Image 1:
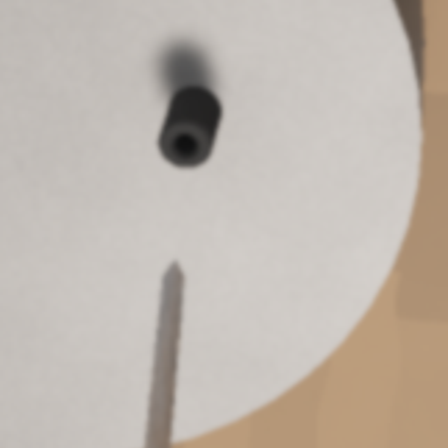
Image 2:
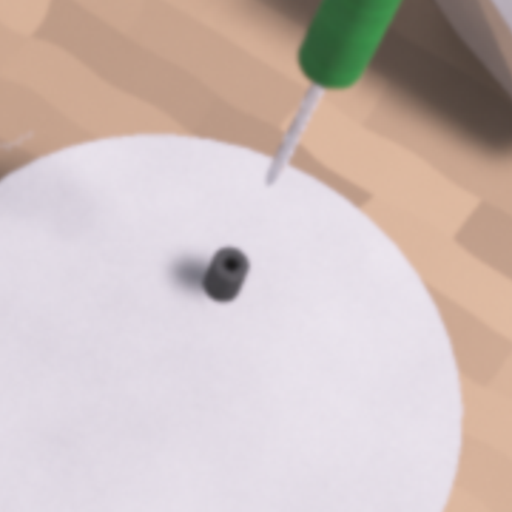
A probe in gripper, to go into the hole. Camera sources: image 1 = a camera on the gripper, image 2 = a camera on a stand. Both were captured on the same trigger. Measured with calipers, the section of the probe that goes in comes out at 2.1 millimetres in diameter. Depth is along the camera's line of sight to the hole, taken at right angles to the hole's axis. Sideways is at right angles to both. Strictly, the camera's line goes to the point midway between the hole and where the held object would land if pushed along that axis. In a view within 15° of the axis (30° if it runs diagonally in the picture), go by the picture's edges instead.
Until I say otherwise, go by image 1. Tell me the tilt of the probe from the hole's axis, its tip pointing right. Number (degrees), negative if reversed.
-5
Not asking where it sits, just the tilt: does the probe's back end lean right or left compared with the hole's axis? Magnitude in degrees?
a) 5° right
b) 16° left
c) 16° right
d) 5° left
a
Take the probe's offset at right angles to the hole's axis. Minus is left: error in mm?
2.3 mm
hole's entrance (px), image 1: (185, 145)
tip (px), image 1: (175, 260)
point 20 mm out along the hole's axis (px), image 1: (156, 239)
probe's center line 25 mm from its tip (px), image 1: (159, 423)
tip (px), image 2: (267, 186)
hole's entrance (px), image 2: (231, 262)
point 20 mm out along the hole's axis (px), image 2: (254, 206)
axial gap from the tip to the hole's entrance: 23.4 mm
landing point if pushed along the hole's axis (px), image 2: (239, 252)
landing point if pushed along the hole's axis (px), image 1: (206, 148)
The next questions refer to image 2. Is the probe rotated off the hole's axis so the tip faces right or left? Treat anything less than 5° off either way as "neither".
neither
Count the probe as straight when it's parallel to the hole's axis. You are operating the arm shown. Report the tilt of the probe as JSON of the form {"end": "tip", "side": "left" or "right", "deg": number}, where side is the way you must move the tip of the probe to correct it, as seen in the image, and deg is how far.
{"end": "tip", "side": "right", "deg": 2}
